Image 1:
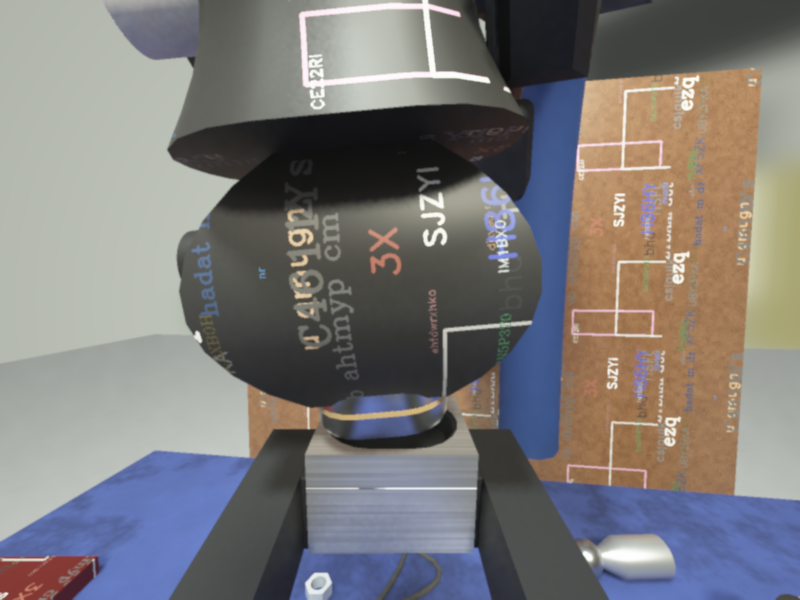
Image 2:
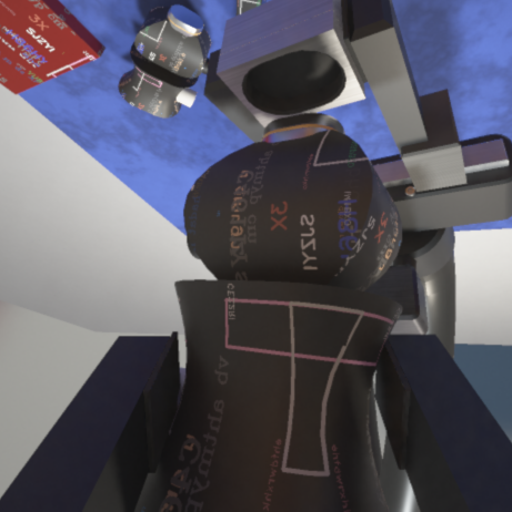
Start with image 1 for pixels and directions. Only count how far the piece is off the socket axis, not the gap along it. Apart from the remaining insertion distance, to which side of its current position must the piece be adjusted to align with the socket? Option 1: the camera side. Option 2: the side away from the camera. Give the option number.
2

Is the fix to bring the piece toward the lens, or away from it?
Away from the lens, 12 mm.

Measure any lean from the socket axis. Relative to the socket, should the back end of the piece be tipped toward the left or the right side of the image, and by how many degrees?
Toward the right side, 5.7 degrees

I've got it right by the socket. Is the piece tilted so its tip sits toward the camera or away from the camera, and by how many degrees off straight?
Tip away from the camera, 2.0°

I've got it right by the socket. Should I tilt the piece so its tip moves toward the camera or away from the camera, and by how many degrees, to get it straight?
Tip toward the camera, 2.0°

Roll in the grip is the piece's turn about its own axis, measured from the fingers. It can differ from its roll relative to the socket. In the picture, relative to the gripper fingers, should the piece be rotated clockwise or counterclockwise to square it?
It should be rotated clockwise.

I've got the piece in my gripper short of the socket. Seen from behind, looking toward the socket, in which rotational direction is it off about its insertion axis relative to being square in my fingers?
Counter-clockwise

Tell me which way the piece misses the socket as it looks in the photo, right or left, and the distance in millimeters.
Left, 2 millimeters

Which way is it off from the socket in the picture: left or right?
Left
